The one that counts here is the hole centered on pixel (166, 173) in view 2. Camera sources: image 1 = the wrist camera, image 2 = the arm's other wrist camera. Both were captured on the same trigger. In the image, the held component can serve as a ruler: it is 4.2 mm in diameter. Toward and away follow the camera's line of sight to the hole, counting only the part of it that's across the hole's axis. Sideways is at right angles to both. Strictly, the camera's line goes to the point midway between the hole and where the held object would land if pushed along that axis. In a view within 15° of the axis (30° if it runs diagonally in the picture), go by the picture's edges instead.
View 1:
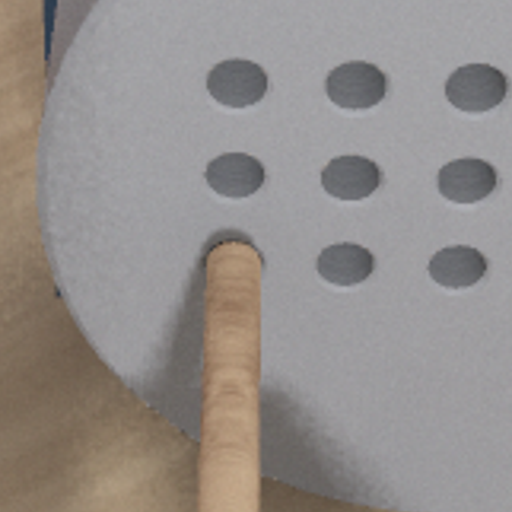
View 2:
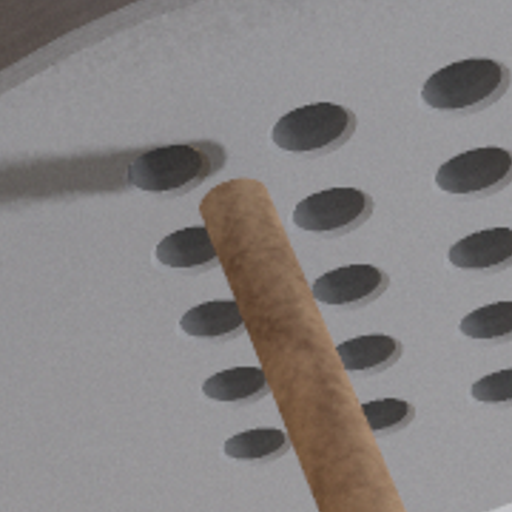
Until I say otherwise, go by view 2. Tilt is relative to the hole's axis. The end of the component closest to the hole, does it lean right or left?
It leans left.

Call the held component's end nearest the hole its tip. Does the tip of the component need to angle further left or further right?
Further right

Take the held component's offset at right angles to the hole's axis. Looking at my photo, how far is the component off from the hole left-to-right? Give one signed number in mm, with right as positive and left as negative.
+3 mm

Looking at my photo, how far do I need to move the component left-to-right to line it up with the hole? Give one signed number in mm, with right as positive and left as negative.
-3 mm

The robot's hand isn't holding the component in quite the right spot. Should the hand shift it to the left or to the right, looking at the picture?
It should shift it to the left.
